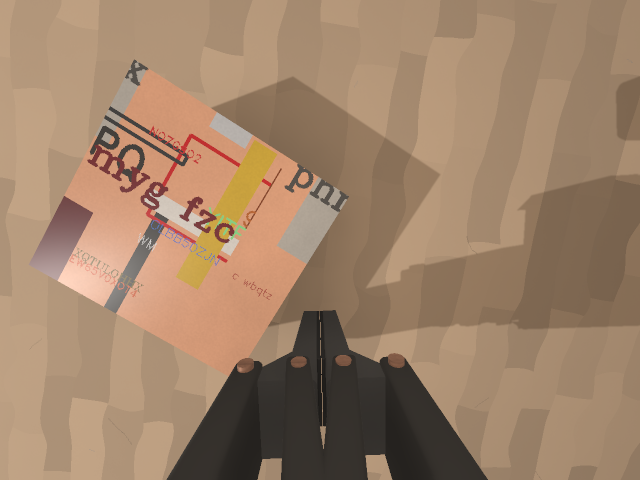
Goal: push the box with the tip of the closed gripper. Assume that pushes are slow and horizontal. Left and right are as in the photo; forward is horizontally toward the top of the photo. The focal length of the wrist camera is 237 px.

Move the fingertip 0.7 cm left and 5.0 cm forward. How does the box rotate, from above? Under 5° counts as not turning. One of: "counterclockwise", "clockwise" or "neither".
counterclockwise
